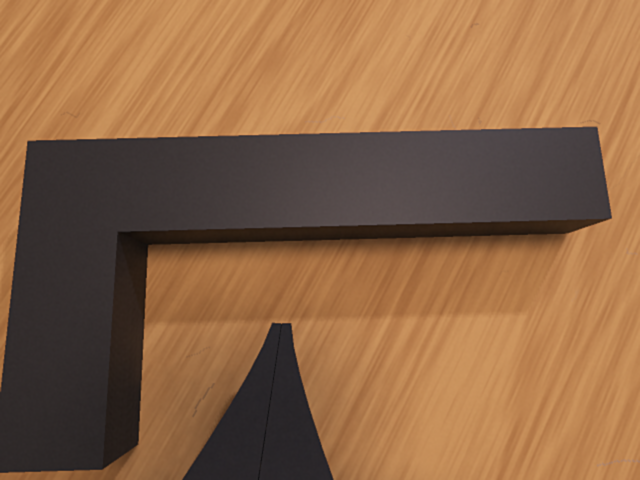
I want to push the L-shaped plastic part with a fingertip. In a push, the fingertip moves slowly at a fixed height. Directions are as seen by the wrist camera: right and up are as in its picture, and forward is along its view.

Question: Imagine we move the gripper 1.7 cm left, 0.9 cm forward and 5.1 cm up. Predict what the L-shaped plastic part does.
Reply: It slides along with almost no turn.

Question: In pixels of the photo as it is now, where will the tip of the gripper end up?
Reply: [228, 161]

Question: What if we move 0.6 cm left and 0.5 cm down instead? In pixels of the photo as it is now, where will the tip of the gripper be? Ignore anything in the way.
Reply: [261, 354]

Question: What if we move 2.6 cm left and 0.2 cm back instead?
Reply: [185, 339]
